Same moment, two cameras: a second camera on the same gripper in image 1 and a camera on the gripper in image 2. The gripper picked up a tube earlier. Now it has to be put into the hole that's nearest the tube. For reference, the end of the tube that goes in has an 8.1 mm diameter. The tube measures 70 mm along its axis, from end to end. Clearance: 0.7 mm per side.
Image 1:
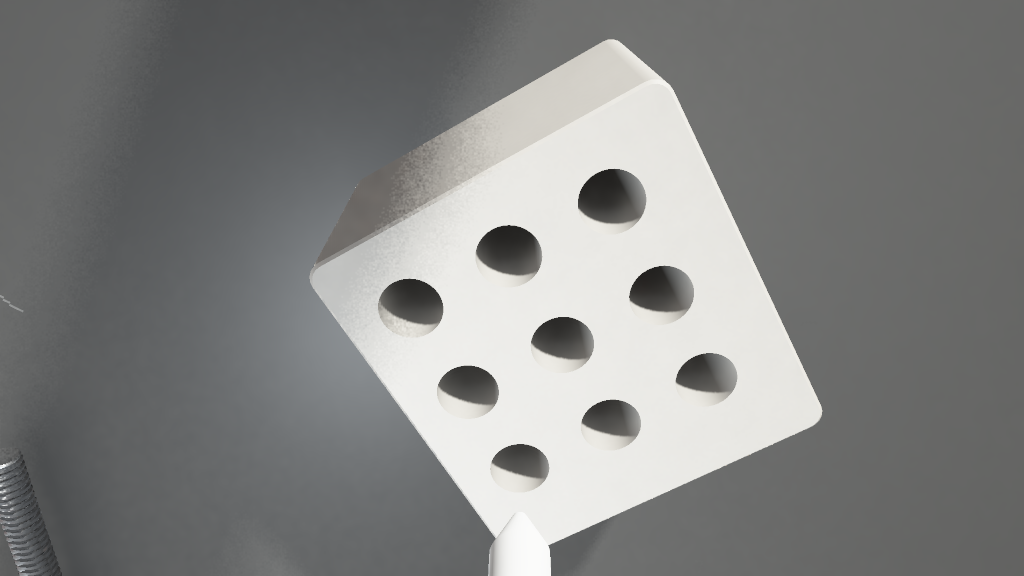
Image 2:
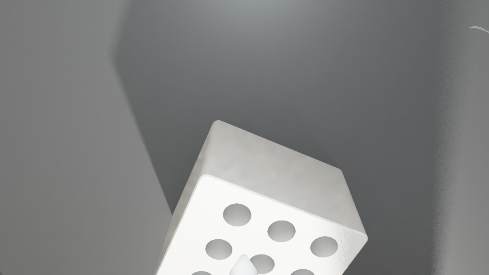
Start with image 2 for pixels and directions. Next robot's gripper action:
Shift the tube 3 mm left and 3 mm closer to the camera. Then guide it straight in.
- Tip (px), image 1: (519, 517)
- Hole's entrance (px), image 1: (519, 468)
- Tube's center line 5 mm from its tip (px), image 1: (519, 542)
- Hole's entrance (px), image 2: (237, 215)
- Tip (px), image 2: (243, 256)
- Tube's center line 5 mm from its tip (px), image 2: (243, 268)
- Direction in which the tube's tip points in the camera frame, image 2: [0.00, -0.42, 0.91]
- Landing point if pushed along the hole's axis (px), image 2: (245, 221)
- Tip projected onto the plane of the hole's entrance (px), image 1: (516, 449)
